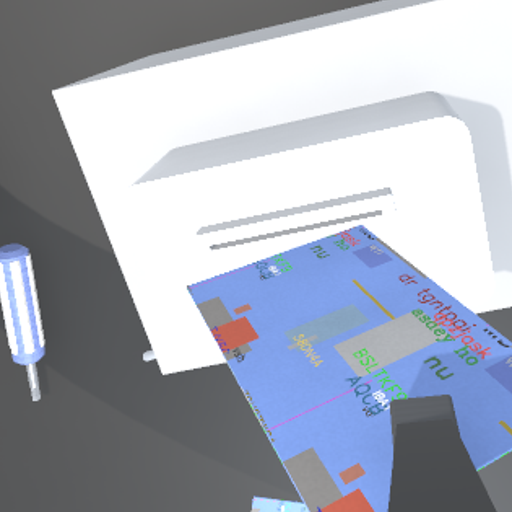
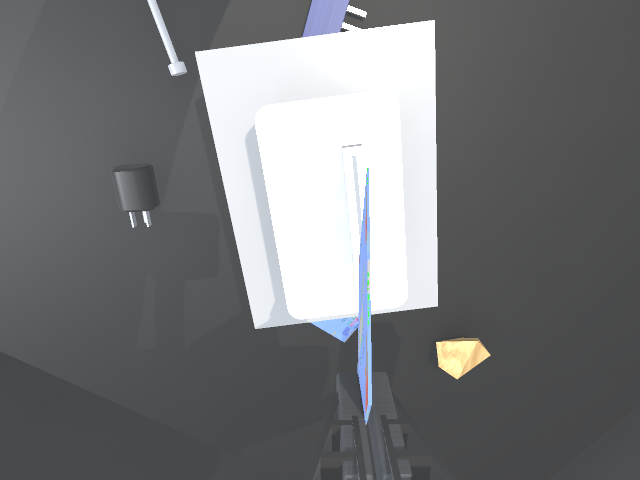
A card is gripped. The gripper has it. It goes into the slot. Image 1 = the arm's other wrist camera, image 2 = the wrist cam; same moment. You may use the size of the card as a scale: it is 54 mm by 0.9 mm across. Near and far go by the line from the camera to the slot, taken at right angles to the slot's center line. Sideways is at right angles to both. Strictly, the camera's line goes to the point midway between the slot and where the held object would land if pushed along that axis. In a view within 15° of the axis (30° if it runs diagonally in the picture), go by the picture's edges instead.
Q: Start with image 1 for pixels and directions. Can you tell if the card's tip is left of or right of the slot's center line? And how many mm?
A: 3 mm left
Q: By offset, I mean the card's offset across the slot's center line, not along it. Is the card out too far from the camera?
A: Yes
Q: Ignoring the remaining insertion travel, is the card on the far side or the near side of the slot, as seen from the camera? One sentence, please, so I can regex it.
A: It is on the far side.
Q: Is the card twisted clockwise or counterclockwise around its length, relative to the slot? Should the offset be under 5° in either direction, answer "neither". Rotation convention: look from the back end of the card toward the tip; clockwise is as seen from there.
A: clockwise
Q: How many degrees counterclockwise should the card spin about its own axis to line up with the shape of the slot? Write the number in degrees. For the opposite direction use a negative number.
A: 6
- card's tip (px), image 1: [279, 254]
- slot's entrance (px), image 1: [294, 230]
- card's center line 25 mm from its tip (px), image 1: [317, 297]
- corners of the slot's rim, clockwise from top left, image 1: [210, 245], [379, 209], [381, 215], [212, 250]
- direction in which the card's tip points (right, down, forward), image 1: [-0.49, -0.34, 0.80]
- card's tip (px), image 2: [363, 217]
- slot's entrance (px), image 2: [359, 213]
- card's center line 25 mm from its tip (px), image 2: [363, 263]
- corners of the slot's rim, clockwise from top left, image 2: [352, 157], [356, 156], [365, 264], [361, 265]
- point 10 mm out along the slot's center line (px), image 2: [362, 220]
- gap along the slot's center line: 16 mm
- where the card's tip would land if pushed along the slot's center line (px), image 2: [358, 207]
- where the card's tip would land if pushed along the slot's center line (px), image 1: [285, 232]
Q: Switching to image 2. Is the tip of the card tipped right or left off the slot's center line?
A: right
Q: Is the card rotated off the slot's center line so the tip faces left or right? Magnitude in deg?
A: 18° right
